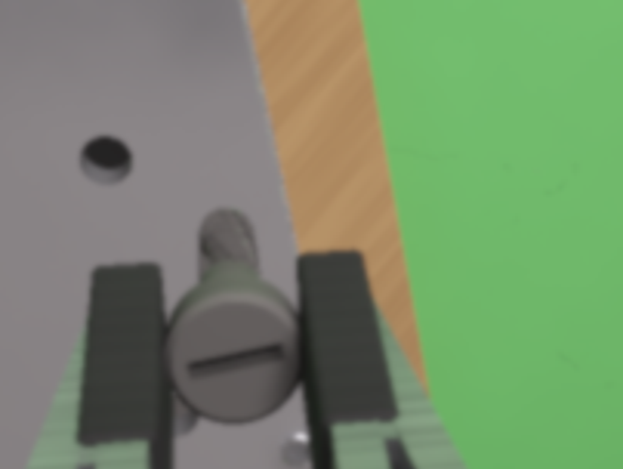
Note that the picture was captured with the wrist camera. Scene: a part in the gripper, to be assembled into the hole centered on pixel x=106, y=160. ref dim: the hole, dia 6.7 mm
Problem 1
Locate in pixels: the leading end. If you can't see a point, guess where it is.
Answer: (226, 233)
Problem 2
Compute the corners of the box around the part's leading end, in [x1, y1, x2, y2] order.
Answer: [199, 207, 253, 259]
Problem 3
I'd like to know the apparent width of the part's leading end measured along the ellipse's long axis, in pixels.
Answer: 54
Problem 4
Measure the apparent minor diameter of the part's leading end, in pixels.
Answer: 52
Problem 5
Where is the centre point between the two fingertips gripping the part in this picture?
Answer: (233, 327)
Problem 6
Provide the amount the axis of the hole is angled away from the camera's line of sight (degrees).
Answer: 20
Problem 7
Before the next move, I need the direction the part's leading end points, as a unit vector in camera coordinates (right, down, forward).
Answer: [-0.16, -0.27, 0.95]
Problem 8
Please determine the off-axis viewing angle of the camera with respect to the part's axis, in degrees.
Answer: 15
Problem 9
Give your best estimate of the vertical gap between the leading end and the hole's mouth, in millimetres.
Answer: 34.6
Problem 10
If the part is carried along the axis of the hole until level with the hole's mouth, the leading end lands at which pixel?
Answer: (219, 132)
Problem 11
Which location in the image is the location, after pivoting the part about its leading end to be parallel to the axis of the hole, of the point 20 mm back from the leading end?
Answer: (232, 312)
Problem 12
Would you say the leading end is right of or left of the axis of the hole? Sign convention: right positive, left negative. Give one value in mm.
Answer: 14.1
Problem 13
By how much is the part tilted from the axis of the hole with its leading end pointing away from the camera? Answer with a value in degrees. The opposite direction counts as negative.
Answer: 7
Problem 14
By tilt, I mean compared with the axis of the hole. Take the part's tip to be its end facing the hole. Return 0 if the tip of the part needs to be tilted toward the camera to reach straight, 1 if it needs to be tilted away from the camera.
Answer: 0
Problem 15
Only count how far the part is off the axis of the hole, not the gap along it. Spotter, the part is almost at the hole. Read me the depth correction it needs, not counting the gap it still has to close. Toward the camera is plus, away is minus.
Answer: -4.7 mm
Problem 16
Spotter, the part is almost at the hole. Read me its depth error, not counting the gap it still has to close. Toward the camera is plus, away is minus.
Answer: +4.7 mm
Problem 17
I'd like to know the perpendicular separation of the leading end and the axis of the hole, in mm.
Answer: 14.9
